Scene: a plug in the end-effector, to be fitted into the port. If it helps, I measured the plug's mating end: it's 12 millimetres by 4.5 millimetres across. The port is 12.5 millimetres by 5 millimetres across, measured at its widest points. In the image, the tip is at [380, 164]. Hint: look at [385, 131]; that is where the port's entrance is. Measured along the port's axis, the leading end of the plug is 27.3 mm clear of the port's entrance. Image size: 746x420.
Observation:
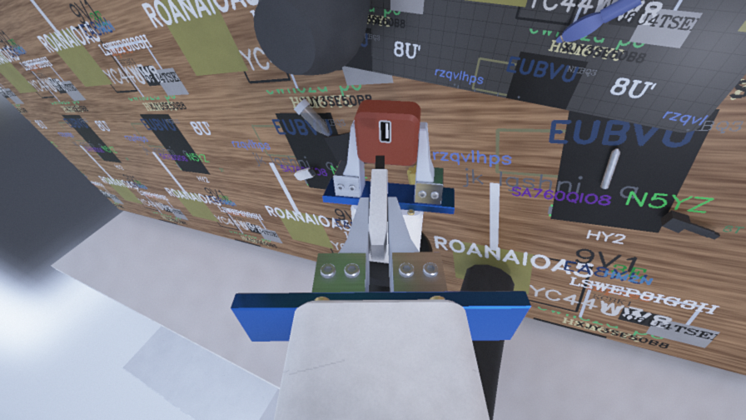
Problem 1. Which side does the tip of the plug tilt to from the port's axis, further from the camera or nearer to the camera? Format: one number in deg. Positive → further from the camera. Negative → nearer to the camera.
-1

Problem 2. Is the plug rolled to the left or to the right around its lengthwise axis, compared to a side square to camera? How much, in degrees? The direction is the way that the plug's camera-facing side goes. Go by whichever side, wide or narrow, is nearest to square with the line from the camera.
2° left

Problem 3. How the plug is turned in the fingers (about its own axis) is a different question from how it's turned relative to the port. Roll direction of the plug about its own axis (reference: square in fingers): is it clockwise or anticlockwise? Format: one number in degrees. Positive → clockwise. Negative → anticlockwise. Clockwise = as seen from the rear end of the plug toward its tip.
0
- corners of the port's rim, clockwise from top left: [380, 121], [389, 122], [389, 141], [381, 141]
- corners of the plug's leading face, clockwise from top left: [375, 155], [384, 155], [384, 173], [376, 173]
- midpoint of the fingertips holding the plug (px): [378, 205]
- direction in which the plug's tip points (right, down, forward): [0.04, -0.75, 0.66]
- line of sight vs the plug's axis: 41°
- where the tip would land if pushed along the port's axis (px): [387, 134]
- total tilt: 8°
